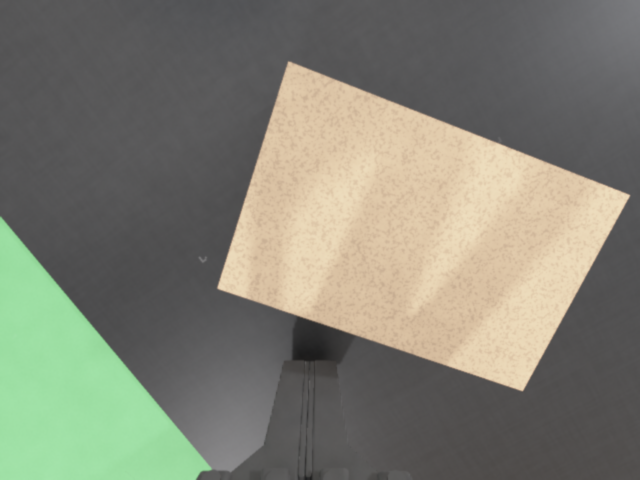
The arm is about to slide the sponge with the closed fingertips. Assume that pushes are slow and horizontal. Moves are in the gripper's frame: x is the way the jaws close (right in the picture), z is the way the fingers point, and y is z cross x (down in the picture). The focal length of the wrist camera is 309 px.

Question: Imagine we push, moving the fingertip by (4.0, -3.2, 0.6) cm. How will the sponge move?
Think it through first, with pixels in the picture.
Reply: The push goes from (309, 374) to (424, 292).
In the picture, it goes mostly right.
The center of mass is at (404, 234). Projected to the push's height, it's at (398, 231).
The push's line passes below the center of mass.
Pushing right, below the center of mass, turns it counterclockwise.
Answer: It slides, and turns counterclockwise by about 20° (seen from above).
